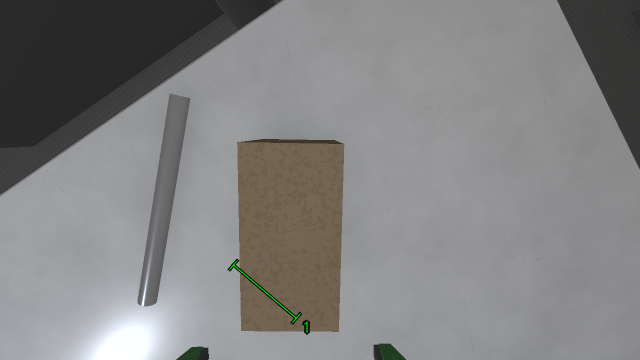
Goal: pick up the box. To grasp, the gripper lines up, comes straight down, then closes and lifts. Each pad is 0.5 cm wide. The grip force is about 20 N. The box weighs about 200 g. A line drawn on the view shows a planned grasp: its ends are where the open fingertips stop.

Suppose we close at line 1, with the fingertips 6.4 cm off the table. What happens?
It slips out as the fingers close.
